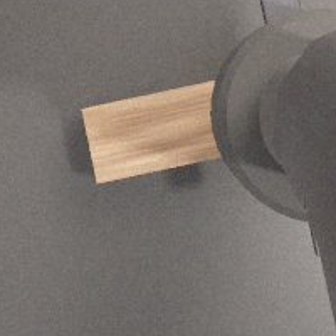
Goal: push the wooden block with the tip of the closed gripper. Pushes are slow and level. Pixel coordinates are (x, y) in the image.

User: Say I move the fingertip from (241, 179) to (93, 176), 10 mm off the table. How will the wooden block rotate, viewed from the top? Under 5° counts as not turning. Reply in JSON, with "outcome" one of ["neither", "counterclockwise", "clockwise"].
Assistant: {"outcome": "clockwise"}
